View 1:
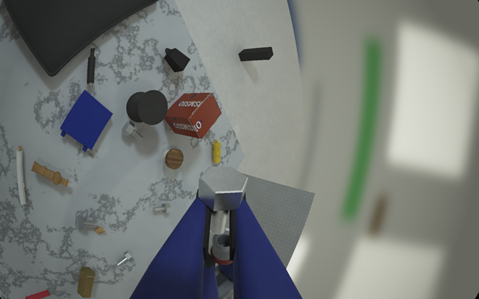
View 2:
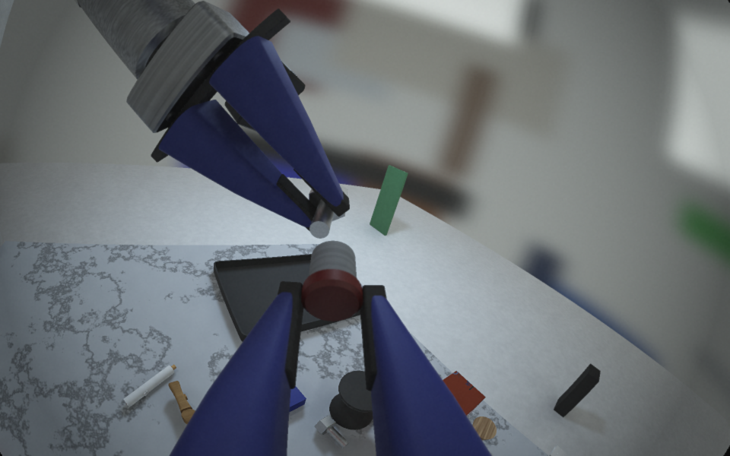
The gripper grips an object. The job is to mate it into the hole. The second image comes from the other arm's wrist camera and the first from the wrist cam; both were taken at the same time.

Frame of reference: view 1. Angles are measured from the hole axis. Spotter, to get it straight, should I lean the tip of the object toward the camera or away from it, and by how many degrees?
Away from the camera, 4.3°
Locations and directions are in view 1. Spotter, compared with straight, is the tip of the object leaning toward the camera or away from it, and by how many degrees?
Toward the camera, 4.3°
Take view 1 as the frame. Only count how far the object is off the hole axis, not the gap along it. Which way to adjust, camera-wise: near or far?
Far.
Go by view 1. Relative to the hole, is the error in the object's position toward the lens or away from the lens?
Toward the lens
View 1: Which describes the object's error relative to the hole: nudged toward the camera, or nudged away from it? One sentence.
It's nudged toward the camera.
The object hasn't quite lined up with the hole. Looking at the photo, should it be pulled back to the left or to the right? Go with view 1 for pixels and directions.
It should be pulled back to the right.
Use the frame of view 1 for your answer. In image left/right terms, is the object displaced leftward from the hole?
Yes
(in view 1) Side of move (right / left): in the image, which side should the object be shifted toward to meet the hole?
Right
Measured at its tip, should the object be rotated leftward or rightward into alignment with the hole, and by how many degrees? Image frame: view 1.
Rightward, 2.6°
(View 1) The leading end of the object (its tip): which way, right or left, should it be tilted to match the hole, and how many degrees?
Right, 2.6°
